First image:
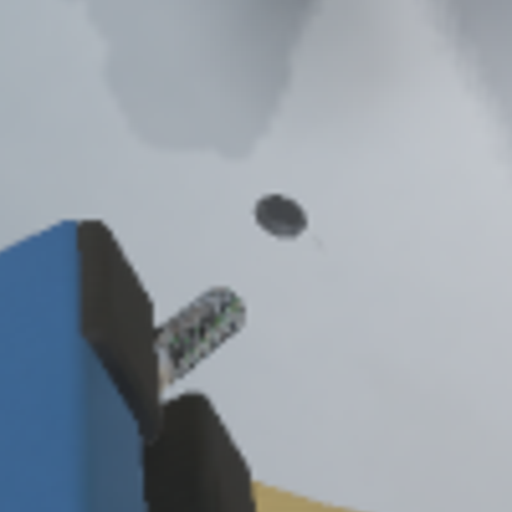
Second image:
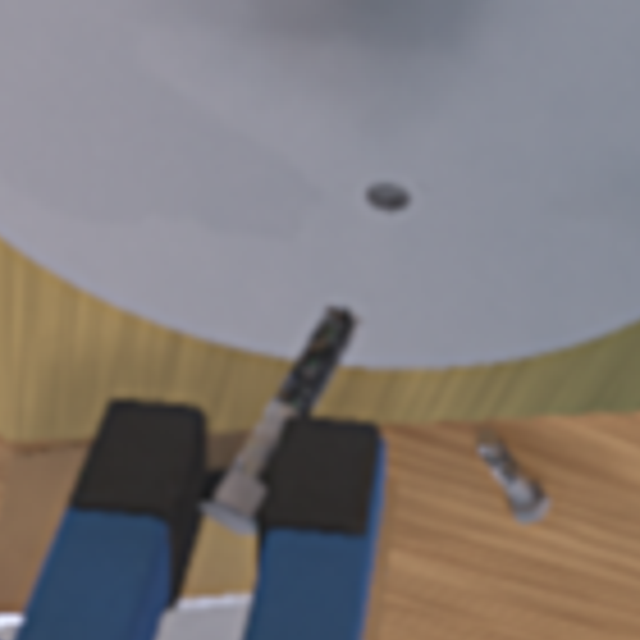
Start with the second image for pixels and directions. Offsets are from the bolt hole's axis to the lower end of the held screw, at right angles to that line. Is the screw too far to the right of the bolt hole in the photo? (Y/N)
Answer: N

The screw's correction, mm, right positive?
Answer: 2 mm

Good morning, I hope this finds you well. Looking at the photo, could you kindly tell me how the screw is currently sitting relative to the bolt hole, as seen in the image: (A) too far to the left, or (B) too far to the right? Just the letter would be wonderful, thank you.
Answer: A

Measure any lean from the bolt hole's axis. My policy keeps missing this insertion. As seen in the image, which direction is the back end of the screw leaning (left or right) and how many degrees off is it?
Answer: Left, 20.1 degrees

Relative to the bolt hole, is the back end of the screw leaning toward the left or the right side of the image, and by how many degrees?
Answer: Toward the left side, 20.1 degrees

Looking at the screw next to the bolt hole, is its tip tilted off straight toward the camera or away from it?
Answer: Its tip is tilted off toward the camera.
